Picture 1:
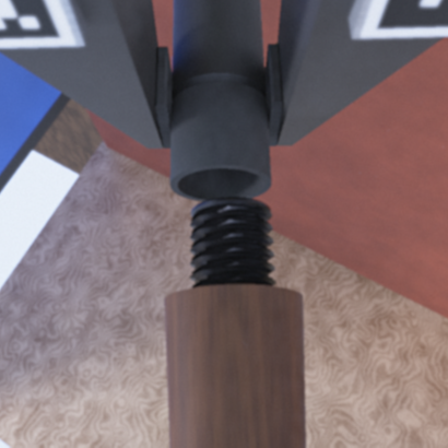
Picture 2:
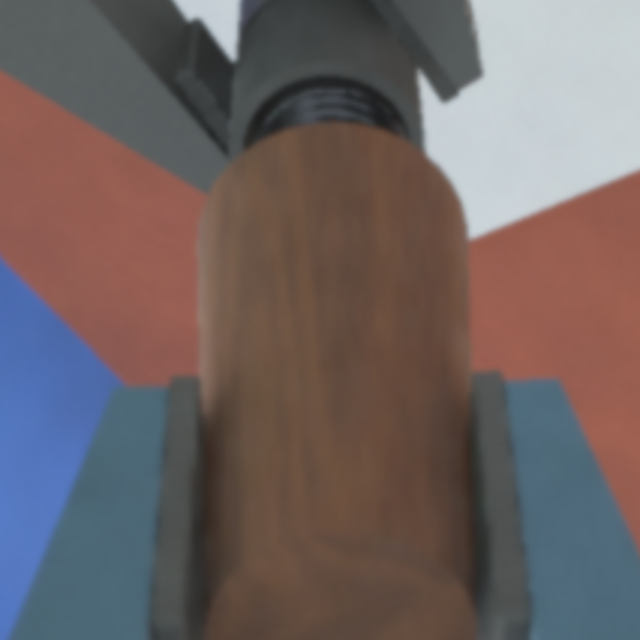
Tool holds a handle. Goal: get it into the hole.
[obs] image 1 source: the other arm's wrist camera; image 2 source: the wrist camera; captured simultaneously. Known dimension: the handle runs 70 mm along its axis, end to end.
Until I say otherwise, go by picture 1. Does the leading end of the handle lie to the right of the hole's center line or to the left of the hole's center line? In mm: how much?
Right, 1.8 mm
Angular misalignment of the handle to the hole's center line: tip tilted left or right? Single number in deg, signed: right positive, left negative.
0
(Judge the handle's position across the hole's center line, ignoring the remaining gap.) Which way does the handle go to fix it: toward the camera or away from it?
Away from the camera, 2.1 mm.
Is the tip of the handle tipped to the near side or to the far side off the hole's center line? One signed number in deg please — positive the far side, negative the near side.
0
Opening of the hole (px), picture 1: x=220, y=185
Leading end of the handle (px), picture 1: x=230, y=209
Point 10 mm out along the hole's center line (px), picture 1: x=221, y=233
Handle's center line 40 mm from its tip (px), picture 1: x=237, y=441
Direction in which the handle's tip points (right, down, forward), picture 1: [-0.01, -0.91, 0.42]
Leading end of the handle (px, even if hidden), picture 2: x=331, y=156
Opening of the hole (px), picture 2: x=327, y=152
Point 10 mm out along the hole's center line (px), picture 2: x=327, y=200
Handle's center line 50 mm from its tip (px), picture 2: x=337, y=463
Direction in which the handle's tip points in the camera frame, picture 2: [0.00, -0.60, 0.80]
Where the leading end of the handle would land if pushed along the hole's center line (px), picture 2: x=330, y=128
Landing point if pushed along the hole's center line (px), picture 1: x=229, y=181
